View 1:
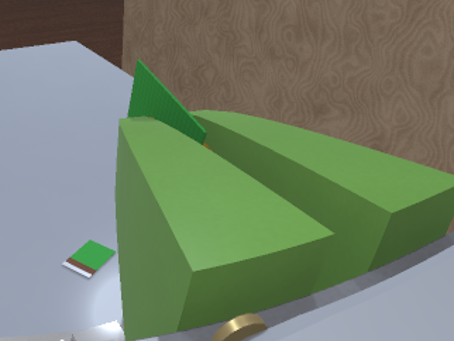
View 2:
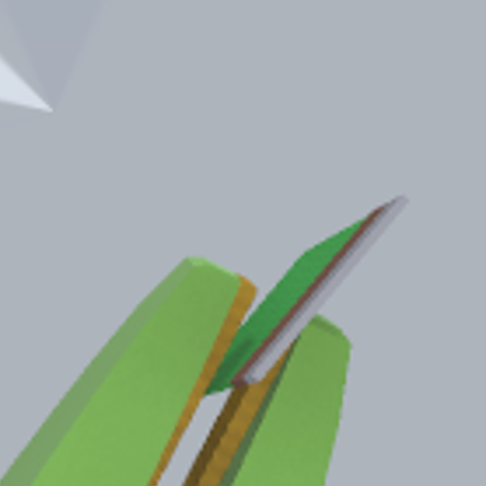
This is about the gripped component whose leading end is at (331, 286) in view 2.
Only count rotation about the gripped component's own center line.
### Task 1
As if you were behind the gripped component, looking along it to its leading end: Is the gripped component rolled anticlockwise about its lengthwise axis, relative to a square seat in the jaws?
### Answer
Yes

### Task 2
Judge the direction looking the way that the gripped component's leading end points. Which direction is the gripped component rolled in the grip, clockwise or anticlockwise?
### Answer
Anticlockwise

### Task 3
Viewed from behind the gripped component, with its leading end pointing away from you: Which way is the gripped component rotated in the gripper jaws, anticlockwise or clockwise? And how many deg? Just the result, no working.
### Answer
15° anticlockwise
